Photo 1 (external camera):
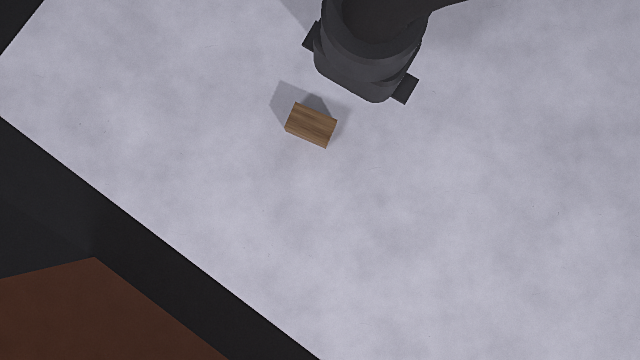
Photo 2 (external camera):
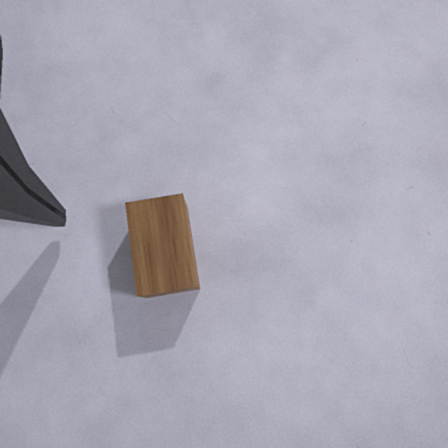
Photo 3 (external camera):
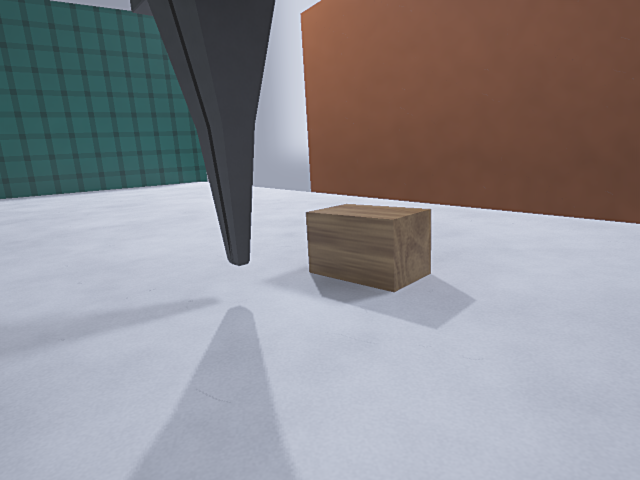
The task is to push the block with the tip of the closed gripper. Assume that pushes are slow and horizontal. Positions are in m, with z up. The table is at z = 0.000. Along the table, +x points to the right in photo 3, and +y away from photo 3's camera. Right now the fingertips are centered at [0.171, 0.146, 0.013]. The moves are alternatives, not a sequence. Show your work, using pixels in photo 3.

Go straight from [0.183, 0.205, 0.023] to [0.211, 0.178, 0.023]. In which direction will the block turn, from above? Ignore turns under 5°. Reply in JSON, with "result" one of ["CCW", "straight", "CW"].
Center of mass: [367, 242]
Path: [281, 214] to [335, 219]
The line of the push goes through the center of mass.
That leaves almost no lever to turn it.
Answer: {"result": "straight"}

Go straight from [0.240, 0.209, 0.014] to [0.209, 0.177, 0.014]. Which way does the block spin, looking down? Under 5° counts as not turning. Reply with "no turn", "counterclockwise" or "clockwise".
Center of mass: [367, 242]
Path: [387, 223] to [332, 239]
Looking along the push, its line passes 0.018 m right of the center of mass.
Pushing on the right turns it counterclockwise.
Answer: counterclockwise

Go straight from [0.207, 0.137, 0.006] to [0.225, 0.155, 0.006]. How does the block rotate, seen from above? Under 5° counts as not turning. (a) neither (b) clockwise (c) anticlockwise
Center of mass: [367, 242]
Path: [331, 284] to [374, 267]
Looking along the push, its line passes 0.009 m right of the center of mass.
Pushing on the right turns it counterclockwise.
Answer: c

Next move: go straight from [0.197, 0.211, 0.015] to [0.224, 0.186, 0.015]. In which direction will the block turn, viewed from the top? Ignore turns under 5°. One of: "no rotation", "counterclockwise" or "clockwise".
Center of mass: [367, 242]
Path: [309, 226] to [362, 232]
Looking along the push, its line passes 0.014 m left of the center of mass.
Pushing on the left turns it clockwise.
Answer: clockwise

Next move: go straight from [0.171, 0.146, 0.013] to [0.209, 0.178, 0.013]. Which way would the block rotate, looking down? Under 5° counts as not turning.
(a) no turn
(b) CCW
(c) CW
Center of mass: [367, 242]
Path: [238, 263] to [332, 240]
Looking along the push, its line passes 0.018 m left of the center of mass.
Pushing on the left turns it clockwise.
Answer: c

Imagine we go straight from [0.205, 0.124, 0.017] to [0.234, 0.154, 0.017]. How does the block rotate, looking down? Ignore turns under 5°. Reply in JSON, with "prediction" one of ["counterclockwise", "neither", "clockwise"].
Center of mass: [367, 242]
Path: [326, 265] to [395, 241]
Looking along the push, its line passes 0.016 m right of the center of mass.
Pushing on the right turns it counterclockwise.
Answer: {"prediction": "counterclockwise"}

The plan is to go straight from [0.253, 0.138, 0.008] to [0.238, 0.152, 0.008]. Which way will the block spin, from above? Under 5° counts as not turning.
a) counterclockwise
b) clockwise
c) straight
Center of mass: [367, 242]
Path: [455, 271] to [406, 263]
The line of the push goes through the center of mass.
That leaves almost no lever to turn it.
Answer: c

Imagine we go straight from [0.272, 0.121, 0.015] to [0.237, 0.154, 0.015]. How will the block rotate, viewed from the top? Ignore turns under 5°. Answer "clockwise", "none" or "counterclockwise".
Center of mass: [367, 242]
Path: [530, 262] to [402, 245]
The line of the push goes through the center of mass.
That leaves almost no lever to turn it.
Answer: none
